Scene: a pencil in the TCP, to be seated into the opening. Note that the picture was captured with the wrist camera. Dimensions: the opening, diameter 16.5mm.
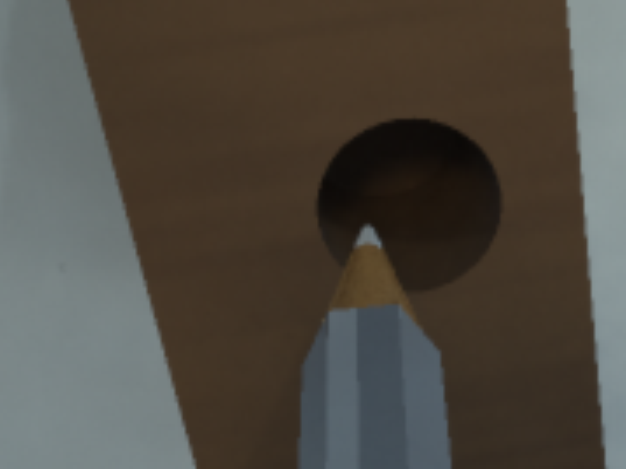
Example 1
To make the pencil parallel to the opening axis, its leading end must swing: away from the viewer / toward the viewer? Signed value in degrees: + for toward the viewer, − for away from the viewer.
-1
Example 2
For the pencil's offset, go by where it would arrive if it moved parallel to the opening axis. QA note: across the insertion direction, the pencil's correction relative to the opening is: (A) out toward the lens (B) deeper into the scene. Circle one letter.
B
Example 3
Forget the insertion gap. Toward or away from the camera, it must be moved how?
Away from the camera
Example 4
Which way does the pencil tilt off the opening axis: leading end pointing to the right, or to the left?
right
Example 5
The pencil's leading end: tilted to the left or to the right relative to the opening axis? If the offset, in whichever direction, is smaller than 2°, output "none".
right
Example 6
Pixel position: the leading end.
(367, 231)
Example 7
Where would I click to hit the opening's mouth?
(410, 208)
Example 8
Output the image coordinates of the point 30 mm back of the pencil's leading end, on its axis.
(373, 436)
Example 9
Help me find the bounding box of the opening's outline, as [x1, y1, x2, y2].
[316, 118, 501, 292]
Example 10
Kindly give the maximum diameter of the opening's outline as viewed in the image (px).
185 px
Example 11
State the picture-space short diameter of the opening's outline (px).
173 px
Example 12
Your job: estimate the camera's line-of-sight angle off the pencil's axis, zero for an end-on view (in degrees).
26°
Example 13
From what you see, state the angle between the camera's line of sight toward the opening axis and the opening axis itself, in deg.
24°
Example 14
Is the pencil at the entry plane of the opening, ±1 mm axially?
no
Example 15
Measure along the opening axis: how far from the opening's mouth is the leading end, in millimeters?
10.2 mm
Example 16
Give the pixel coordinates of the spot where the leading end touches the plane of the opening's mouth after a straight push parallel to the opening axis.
(353, 184)
